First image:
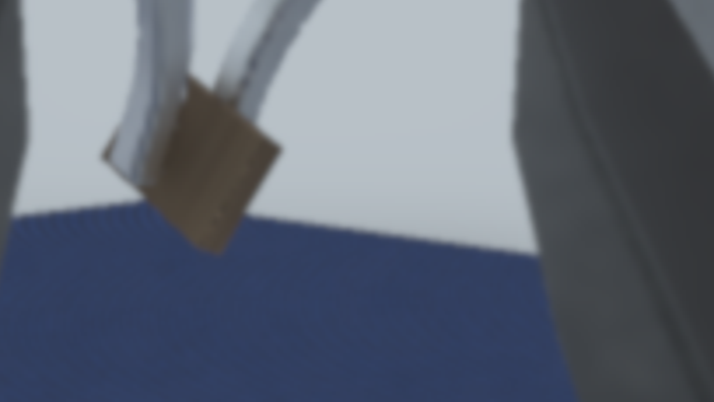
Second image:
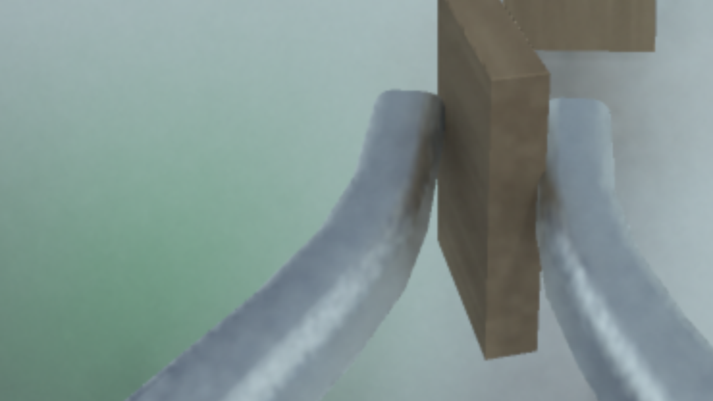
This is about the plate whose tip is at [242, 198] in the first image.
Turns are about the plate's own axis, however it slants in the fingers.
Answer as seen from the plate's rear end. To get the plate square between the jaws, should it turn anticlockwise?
No

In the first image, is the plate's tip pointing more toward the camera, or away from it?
Toward

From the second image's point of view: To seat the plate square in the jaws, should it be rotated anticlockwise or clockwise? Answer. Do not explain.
Clockwise
